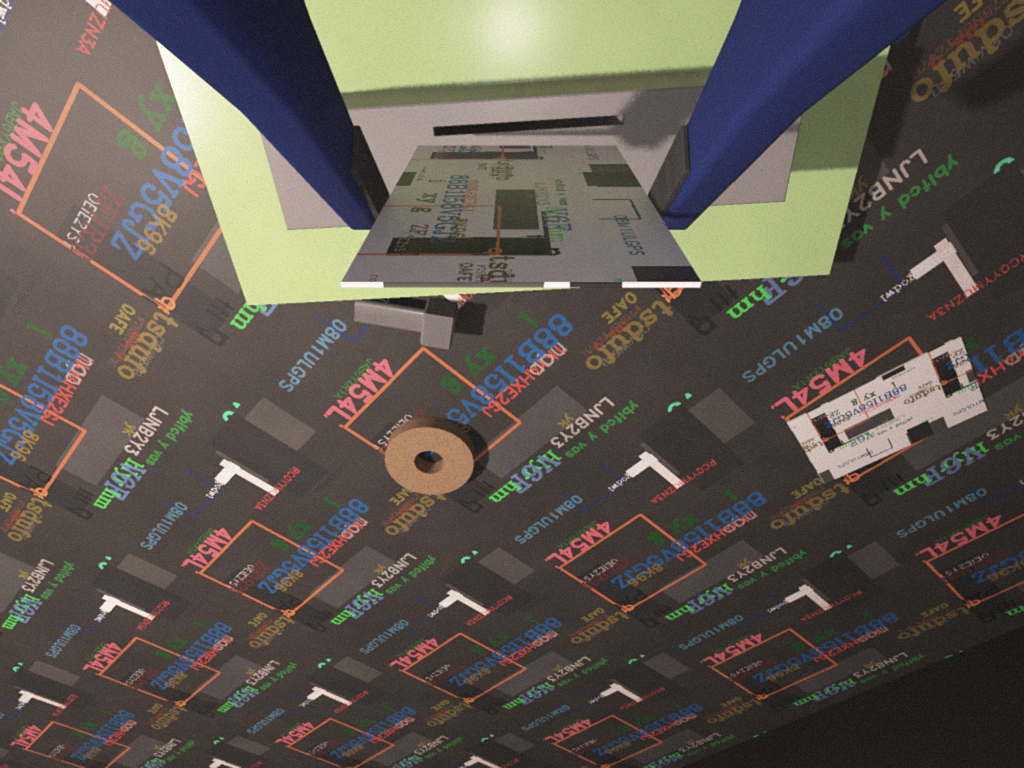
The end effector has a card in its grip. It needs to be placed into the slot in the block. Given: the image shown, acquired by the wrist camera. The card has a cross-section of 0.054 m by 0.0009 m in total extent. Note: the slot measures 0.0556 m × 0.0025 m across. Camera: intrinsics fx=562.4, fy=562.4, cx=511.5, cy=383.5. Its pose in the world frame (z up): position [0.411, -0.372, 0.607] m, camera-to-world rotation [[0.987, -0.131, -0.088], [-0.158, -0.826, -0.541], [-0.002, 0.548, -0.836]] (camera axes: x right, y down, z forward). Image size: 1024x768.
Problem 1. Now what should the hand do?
Tilt the card's back end 2.5° up in the image, pivoting on its tip. Roll it 3.3° counterclockwise, as seen from its back end. Move the card 3.4 mm right and 3.2 mm up in the image. Then push it straight in.
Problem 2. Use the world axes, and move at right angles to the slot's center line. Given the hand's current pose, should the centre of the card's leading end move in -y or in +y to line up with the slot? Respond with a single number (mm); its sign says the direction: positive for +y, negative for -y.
2.6
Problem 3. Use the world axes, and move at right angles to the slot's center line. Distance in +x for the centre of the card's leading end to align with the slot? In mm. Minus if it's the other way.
3.8
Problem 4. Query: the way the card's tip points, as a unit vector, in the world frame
[0.00, 0.04, -1.00]
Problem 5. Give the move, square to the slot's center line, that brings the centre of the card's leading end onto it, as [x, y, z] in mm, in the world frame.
[3.8, 2.6, 0.0]
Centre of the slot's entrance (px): (528, 125)
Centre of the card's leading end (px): (517, 146)
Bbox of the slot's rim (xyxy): [433, 115, 624, 136]
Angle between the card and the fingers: 44.8°
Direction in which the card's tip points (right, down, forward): [0.00, -0.58, 0.81]
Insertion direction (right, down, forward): [0.00, -0.55, 0.84]
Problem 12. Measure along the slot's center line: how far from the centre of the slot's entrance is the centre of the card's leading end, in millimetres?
Unclear when looking along the axis: probably 0 to 19 mm. A side view would help.
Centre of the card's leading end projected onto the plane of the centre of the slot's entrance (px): (516, 137)
